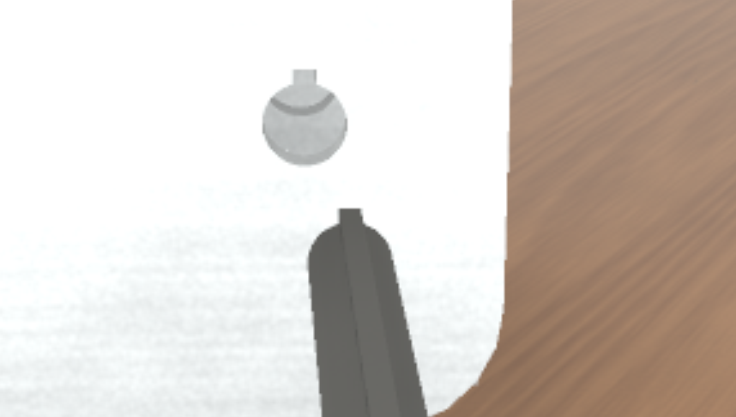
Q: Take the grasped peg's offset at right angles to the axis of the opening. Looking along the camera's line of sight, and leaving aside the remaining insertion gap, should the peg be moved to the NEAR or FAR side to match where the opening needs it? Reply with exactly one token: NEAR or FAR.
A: NEAR
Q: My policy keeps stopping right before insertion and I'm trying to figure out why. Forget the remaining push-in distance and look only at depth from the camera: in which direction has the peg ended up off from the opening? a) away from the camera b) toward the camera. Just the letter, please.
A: a
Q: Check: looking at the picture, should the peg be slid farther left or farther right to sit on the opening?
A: Farther left
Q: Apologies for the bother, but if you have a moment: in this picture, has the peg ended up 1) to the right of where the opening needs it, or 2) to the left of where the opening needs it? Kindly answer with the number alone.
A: 1
